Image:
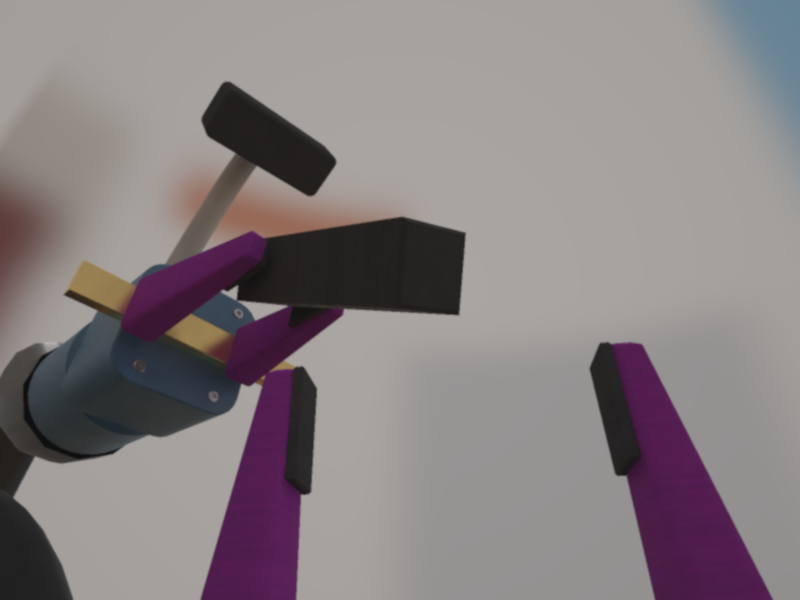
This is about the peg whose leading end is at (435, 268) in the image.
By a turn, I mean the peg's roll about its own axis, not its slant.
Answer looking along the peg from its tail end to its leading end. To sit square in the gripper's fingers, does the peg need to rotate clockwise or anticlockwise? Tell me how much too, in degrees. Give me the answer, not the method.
22° anticlockwise
